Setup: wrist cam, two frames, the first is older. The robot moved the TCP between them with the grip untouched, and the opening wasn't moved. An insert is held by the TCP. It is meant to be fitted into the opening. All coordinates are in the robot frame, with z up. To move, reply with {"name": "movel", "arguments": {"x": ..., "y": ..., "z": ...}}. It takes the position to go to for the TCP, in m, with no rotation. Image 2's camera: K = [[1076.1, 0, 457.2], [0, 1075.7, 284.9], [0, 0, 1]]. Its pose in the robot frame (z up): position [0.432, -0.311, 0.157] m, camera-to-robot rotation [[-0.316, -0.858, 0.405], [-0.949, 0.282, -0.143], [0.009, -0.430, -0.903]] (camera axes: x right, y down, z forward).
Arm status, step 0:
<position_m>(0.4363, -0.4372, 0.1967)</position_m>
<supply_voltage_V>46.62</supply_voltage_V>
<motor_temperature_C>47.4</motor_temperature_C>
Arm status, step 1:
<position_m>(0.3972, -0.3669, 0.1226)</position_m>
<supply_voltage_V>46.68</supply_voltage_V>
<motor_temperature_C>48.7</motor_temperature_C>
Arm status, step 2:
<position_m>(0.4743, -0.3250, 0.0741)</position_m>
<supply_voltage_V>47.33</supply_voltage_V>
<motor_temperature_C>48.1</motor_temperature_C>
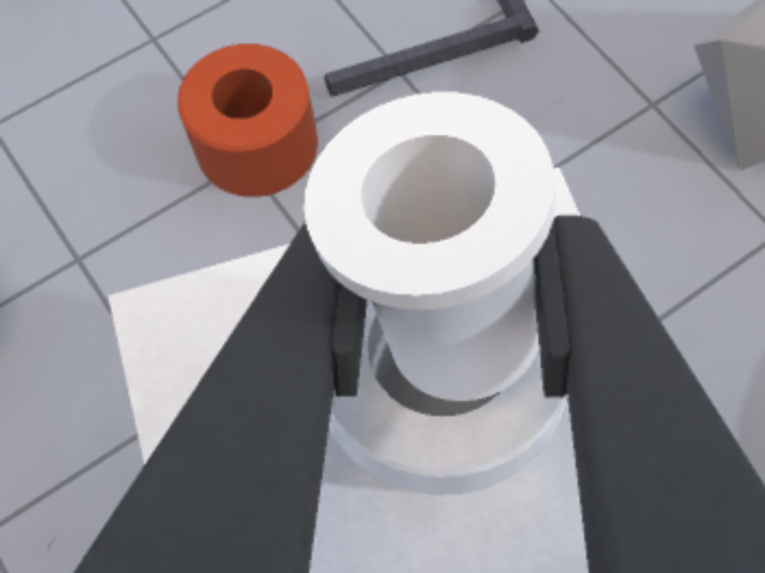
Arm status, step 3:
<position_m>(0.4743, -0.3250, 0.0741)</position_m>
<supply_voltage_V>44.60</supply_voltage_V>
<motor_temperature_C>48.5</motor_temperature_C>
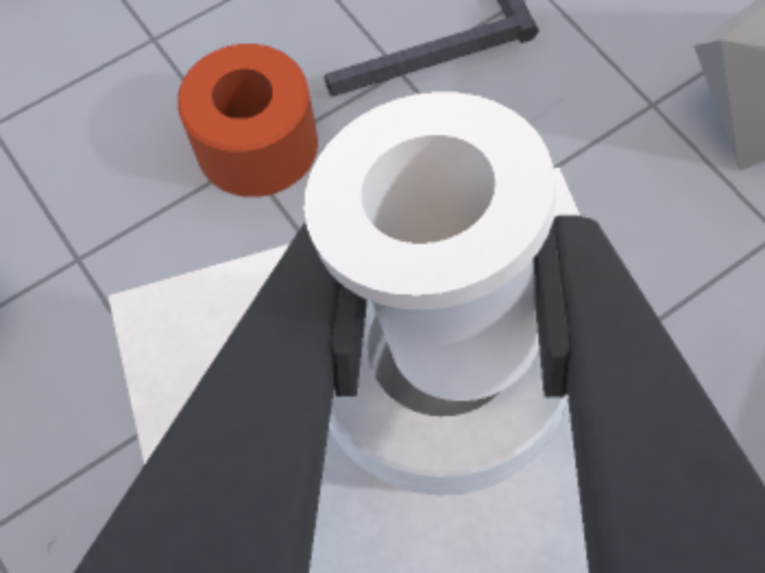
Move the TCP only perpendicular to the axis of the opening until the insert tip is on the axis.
{"name": "movel", "arguments": {"x": 0.4751, "y": -0.3232, "z": 0.0741}}
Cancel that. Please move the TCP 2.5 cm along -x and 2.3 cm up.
{"name": "movel", "arguments": {"x": 0.4493, "y": -0.3250, "z": 0.0971}}
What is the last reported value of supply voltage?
44.60 V
